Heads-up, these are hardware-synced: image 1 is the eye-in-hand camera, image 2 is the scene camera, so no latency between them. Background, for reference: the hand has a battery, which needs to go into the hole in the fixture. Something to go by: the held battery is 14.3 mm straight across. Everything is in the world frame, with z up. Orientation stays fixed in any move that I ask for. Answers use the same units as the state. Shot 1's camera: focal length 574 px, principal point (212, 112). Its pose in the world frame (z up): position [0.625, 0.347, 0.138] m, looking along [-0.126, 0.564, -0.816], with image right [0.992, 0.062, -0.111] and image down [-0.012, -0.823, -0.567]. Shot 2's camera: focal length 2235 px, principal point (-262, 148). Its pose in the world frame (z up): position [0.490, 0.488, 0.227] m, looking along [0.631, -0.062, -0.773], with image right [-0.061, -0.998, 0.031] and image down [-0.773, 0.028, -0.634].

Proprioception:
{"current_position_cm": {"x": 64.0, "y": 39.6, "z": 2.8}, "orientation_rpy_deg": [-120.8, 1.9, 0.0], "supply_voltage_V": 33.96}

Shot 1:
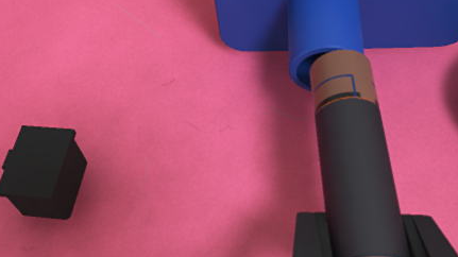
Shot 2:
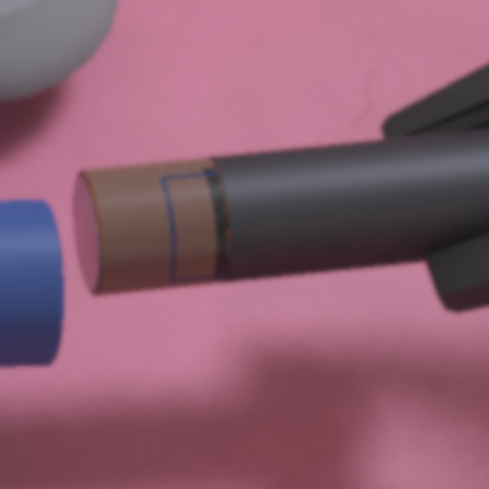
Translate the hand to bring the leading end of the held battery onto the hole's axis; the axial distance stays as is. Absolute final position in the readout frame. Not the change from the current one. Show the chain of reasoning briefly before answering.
Now at {"x": 64.0, "y": 39.6, "z": 2.8}
Move by {"x": -0.3, "y": 0.0, "z": -0.5}
x: 64.0 - 0.3 = 63.7
y: 39.6 + 0.0 = 39.6
z: 2.8 - 0.5 = 2.3
So: {"x": 63.7, "y": 39.6, "z": 2.3}
